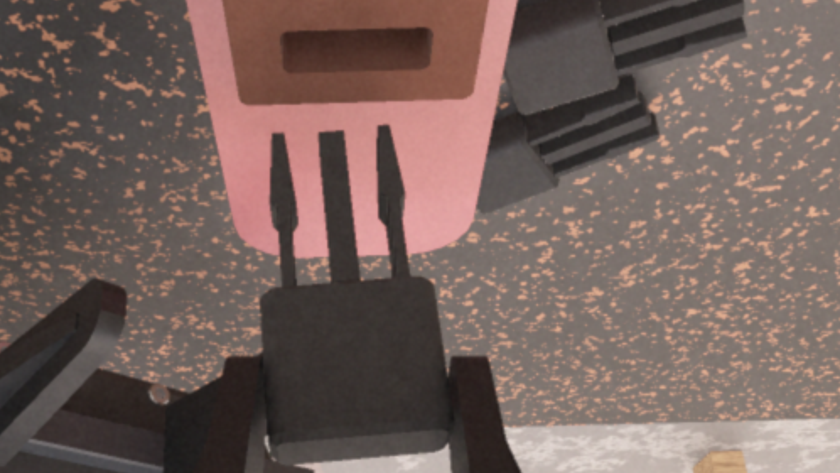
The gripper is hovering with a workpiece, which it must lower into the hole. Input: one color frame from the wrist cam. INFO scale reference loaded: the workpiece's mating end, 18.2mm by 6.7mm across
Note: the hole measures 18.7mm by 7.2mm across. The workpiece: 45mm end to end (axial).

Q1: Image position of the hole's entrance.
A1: (356, 50)
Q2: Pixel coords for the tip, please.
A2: (331, 144)
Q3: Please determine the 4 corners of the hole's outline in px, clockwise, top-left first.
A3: (278, 31), (434, 26), (429, 69), (283, 73)
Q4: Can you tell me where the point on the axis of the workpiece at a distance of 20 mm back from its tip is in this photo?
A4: (343, 266)
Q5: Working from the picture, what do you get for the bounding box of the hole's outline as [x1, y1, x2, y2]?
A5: [278, 26, 434, 73]
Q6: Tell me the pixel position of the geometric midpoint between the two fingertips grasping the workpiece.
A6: (357, 373)
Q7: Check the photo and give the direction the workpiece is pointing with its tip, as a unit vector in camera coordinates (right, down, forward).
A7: [-0.09, -0.90, 0.43]
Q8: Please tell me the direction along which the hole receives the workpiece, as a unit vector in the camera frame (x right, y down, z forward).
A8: [-0.04, -0.91, 0.42]
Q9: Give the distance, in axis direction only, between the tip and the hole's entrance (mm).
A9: 0.6
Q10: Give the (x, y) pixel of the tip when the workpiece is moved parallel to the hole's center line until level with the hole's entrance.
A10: (331, 140)
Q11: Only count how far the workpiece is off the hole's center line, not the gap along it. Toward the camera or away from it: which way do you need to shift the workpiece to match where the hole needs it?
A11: Toward
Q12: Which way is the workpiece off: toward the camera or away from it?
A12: Away from the camera, 17.1 mm.
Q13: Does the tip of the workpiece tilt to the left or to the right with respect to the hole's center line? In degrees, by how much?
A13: 3° left
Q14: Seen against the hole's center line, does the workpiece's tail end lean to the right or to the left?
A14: Right
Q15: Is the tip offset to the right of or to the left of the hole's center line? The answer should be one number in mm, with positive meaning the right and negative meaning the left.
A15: -3.8
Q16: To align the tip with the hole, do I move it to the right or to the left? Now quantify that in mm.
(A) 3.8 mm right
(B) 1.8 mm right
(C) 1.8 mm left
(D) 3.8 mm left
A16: A
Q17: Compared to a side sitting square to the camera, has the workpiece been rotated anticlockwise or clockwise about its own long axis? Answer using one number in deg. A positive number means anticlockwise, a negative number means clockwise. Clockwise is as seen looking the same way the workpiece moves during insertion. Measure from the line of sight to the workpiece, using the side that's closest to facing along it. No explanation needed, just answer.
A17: -2
